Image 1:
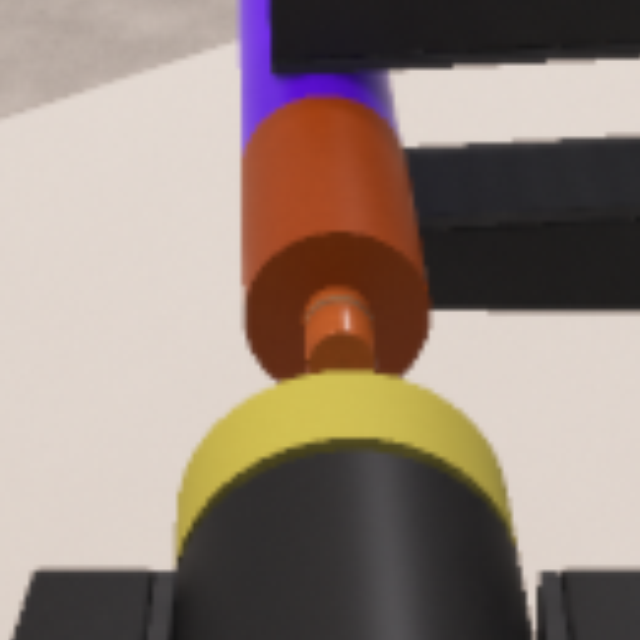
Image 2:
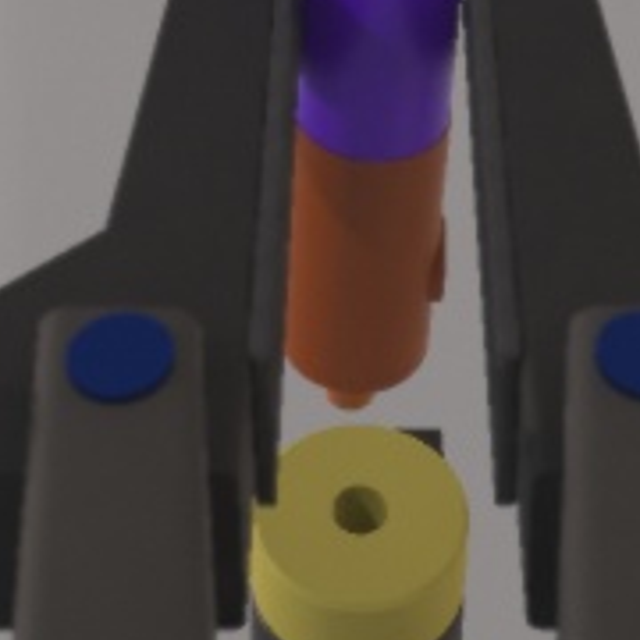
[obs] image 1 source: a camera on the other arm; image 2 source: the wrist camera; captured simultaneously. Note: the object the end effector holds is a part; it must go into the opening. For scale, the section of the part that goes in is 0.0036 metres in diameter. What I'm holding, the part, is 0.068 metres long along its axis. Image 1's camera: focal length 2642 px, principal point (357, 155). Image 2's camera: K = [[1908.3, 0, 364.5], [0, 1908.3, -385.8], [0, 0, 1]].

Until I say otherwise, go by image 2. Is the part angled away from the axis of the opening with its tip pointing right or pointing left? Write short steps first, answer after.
Tip at (349, 390)
30 mm back along its center line: (378, 35)
If it were straight, that would be at (357, 35)
The difference has a component of 20.4 px right
At about 16.37 px/mm, that's 20.4 / 16.37 = 1.2 mm
Its rear end leans asin(1.2 / 30) = 2° that way, so its tip points left
Final answer: left
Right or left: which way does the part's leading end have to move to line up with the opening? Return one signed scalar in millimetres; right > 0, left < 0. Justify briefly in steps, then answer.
Tip at (349, 390), opening at (359, 509)
Gap along the axis ≈ 12.3 mm
Pushed straight in, it lands at (347, 516)
Its miss has a component of 12.8 px left
Scale that way ≈ 14.11 px/mm
Offset = 12.8 / 14.11 = 0.9 mm
Final answer: +0.9
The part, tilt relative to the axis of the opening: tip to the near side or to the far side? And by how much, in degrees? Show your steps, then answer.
If it were straight, the part would be seen about 42° from end-on
It's seen about 42° from end-on
Its rear end leans 42 - 42 = 0°
Final answer: 0 deg
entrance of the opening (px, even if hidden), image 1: (342, 510)
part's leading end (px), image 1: (341, 362)
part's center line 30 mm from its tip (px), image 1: (320, 137)
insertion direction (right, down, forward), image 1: [0.05, 0.43, -0.90]
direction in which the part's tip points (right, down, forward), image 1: [0.05, 0.39, -0.92]
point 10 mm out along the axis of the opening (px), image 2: (362, 408)
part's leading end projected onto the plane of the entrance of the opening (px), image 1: (353, 493)
